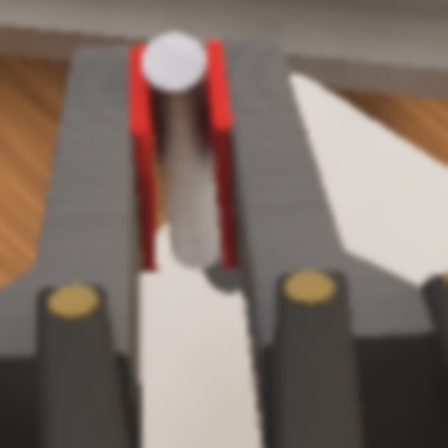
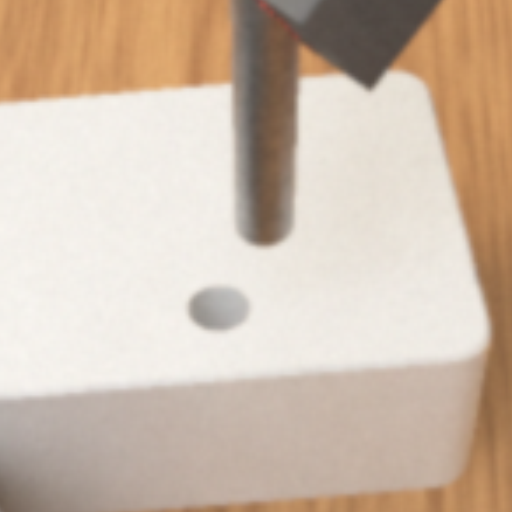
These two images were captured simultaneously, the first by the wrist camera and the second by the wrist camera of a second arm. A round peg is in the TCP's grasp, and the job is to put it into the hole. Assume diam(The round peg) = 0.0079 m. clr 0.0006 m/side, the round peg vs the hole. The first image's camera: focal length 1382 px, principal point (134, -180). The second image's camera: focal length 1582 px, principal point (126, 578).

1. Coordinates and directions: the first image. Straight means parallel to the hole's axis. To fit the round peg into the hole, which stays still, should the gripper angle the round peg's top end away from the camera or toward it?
Angle the top end 4 degrees toward the camera.

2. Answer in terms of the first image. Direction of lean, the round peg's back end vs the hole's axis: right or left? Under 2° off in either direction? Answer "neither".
left

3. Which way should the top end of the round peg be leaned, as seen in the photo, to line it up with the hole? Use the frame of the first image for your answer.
Right

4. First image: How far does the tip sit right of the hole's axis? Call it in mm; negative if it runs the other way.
-6.1

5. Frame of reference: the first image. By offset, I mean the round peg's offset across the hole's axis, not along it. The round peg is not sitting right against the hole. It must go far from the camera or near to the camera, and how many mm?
Far from the camera, by 3.9 mm.

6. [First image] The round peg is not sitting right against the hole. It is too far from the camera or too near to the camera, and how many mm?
Too near to the camera, by 3.9 mm.
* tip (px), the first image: (195, 245)
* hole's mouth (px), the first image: (228, 267)
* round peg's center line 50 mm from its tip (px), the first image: (177, 92)
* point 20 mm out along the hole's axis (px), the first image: (238, 229)
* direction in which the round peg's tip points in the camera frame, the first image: [0.08, 0.64, 0.77]
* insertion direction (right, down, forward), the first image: [-0.02, 0.57, 0.82]
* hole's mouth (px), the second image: (218, 308)
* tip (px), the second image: (264, 223)
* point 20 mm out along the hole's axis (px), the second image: (216, 199)
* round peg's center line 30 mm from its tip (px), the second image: (265, 49)
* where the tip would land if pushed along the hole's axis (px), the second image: (263, 325)
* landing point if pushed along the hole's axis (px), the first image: (189, 280)

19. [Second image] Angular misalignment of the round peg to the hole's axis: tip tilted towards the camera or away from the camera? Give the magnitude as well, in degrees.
away, 8°
